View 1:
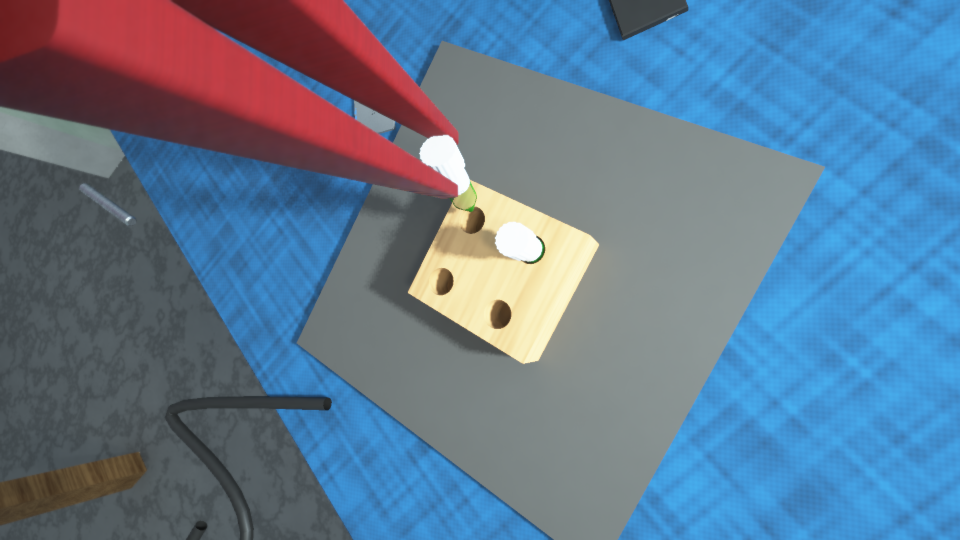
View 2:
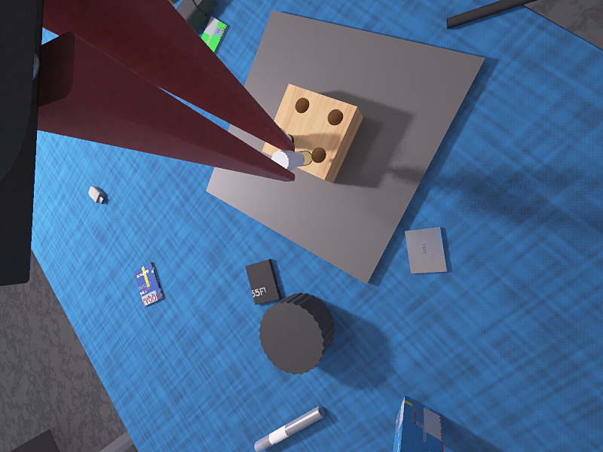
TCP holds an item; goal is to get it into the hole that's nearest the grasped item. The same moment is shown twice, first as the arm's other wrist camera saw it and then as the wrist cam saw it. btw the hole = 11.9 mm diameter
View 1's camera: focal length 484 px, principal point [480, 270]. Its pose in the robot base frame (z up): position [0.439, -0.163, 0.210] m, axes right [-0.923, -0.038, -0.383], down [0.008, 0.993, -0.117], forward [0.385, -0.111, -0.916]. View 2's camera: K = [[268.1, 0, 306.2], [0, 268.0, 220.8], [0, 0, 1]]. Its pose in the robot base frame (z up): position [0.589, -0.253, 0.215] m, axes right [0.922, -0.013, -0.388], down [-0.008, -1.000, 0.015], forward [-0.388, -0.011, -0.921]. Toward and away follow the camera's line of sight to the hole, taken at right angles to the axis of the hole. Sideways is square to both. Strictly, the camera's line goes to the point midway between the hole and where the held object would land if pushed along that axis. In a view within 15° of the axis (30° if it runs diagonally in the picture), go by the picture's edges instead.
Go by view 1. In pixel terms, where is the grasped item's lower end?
[470, 209]
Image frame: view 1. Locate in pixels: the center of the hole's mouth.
[472, 219]
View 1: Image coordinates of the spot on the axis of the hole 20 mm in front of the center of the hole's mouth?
[451, 208]
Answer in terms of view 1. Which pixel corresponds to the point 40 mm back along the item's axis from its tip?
[438, 152]
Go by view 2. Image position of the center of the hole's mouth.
[318, 155]
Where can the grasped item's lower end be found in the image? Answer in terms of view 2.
[312, 157]
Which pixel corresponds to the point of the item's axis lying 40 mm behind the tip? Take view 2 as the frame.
[281, 161]
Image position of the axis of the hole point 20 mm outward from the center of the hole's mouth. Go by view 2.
[308, 148]
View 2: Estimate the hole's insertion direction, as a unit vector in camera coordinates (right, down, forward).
[0.39, -0.02, 0.92]
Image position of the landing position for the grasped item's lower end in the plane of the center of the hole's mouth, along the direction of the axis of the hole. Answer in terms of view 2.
[315, 159]
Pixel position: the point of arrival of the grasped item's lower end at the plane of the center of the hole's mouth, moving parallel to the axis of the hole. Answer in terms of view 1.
[477, 213]
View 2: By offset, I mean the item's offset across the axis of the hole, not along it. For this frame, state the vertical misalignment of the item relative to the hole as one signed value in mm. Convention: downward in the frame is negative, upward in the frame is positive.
-4 mm
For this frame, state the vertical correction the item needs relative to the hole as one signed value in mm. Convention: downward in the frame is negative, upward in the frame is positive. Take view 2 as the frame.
+4 mm
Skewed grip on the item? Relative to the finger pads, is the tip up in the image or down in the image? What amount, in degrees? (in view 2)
up, 17.8°
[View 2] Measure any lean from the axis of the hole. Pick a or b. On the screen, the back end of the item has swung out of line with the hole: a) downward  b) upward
a
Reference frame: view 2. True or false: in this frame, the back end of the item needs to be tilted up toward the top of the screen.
True
